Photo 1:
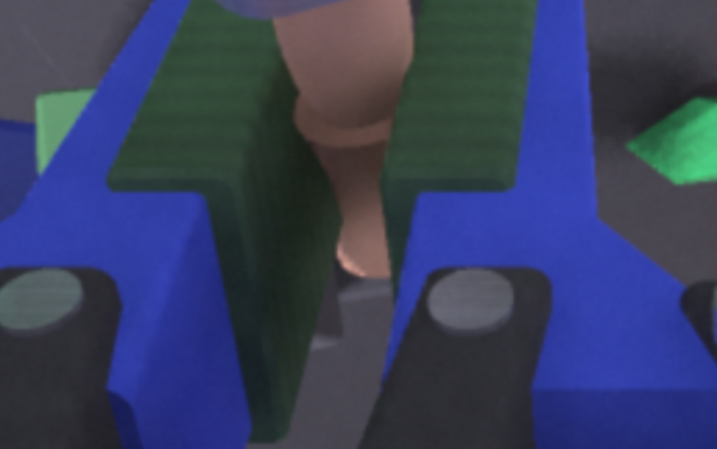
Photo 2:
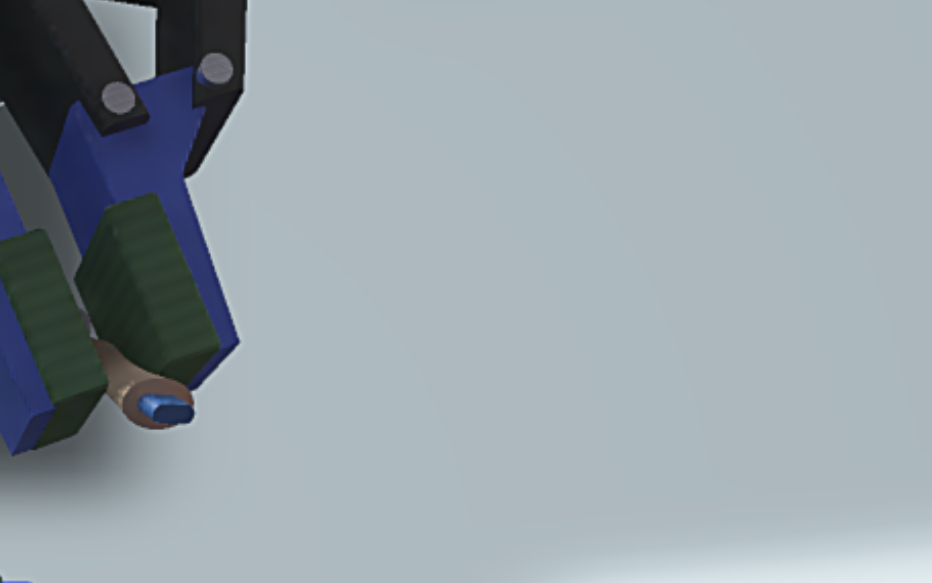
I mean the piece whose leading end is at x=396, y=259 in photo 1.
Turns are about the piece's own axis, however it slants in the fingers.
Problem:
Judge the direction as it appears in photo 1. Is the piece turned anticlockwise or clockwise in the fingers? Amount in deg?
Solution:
Anticlockwise, 20°
